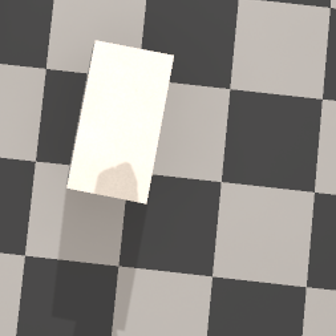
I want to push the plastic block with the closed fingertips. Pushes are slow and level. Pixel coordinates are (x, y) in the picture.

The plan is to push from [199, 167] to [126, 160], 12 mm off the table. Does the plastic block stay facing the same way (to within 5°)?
No.
